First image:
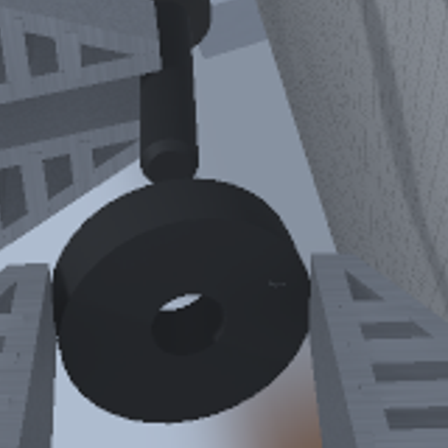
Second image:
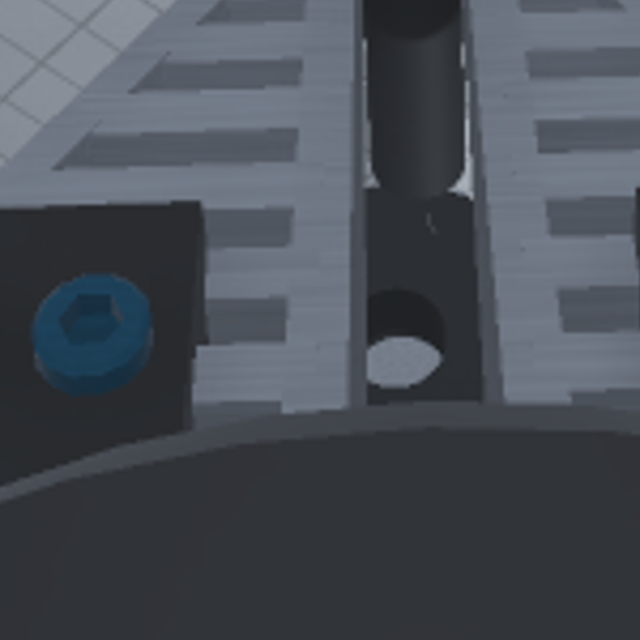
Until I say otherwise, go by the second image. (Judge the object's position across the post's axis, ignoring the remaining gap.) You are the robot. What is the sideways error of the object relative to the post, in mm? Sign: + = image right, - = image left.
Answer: -2.4 mm
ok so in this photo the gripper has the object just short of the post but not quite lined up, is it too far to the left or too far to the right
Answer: too far to the left
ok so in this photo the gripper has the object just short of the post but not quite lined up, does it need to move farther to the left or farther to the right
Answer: farther to the right
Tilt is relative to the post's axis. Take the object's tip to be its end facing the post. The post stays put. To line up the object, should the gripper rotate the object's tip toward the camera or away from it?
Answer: Rotate the tip 11.5° away from the camera.
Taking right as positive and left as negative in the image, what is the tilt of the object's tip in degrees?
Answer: -1.6°
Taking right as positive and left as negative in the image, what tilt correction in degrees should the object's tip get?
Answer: 1.6°
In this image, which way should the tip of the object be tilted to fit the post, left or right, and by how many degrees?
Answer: Right, 1.6 degrees
